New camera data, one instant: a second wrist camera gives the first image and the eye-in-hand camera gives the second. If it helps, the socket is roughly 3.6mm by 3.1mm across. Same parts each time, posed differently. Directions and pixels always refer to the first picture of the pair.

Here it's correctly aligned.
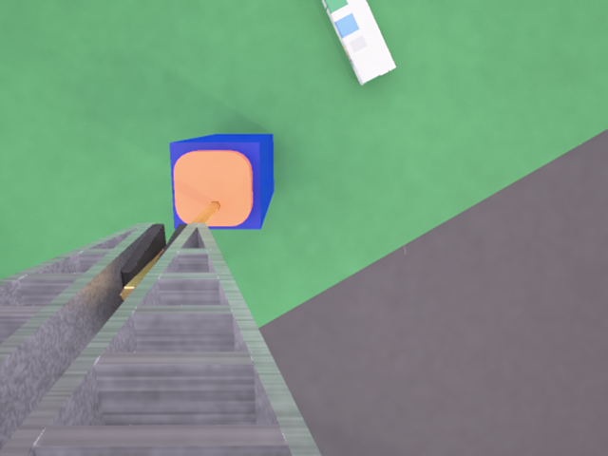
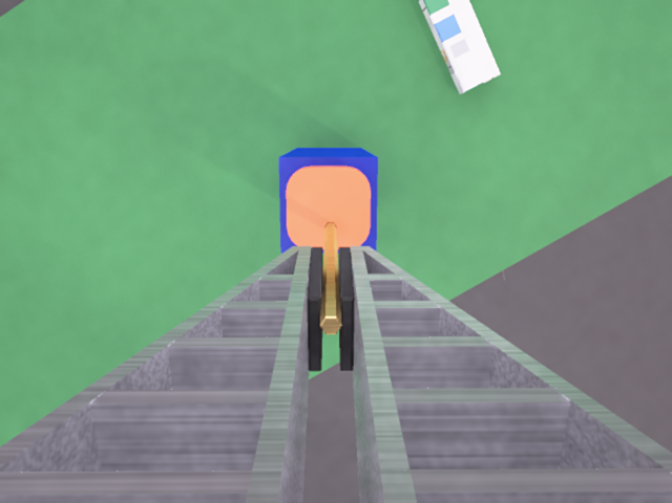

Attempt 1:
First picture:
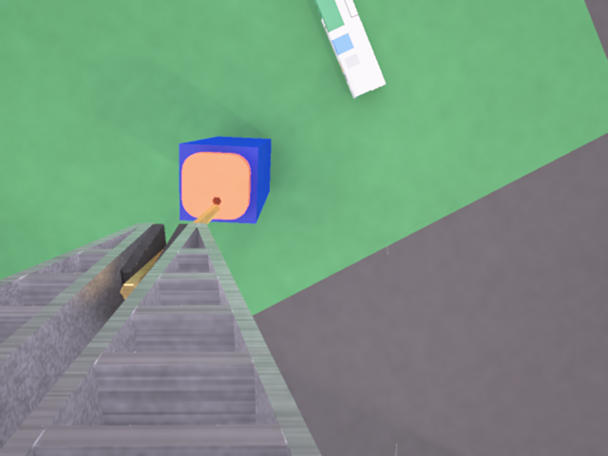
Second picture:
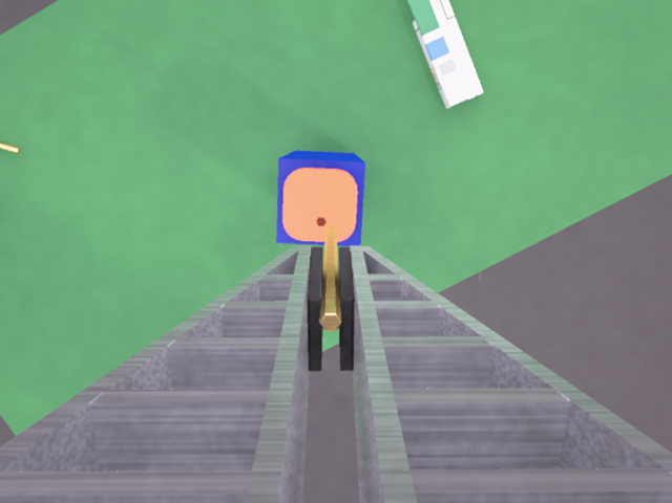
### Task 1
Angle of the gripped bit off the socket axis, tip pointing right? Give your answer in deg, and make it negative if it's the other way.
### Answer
0
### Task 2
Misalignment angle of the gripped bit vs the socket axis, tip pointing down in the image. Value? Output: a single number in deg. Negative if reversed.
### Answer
1
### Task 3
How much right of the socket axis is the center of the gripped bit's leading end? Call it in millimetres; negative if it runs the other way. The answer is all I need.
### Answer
3.3
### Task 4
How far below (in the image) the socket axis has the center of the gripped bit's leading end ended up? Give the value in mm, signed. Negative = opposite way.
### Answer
-1.1
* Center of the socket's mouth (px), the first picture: (216, 201)
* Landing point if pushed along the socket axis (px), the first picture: (225, 198)
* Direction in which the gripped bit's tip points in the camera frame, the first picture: [-0.01, -0.20, 0.98]

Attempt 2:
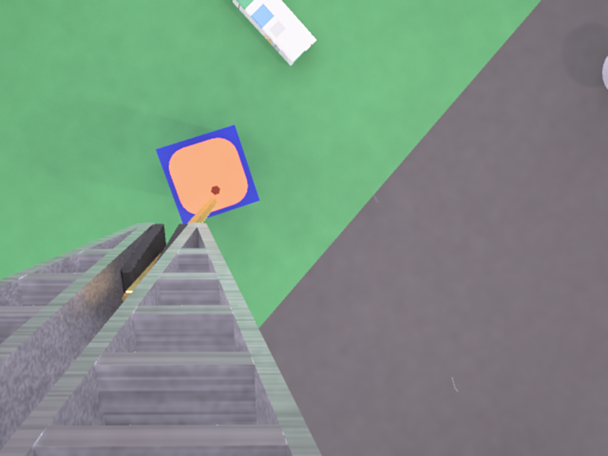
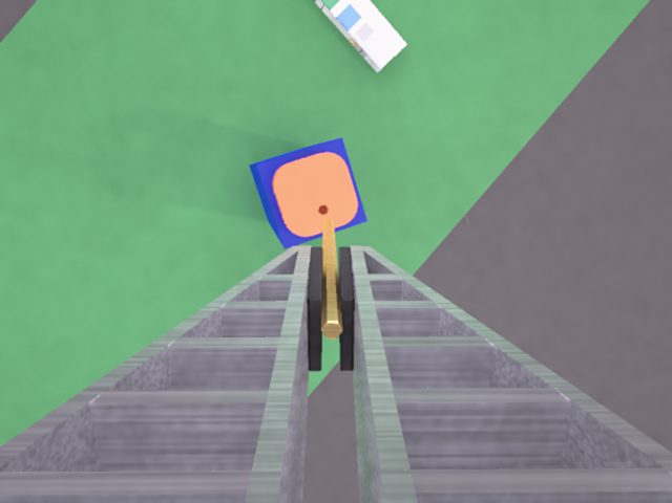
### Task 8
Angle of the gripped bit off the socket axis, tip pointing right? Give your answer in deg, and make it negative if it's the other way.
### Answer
9
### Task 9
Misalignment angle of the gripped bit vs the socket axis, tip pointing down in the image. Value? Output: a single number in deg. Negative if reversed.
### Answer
-5
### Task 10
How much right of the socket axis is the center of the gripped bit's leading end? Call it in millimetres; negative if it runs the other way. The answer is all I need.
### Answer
-1.1
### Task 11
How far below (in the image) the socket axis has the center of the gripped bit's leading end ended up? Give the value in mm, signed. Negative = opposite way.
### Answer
2.6
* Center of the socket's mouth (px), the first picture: (215, 190)
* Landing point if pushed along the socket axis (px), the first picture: (212, 197)
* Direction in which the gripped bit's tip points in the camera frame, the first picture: [-0.02, -0.23, 0.97]
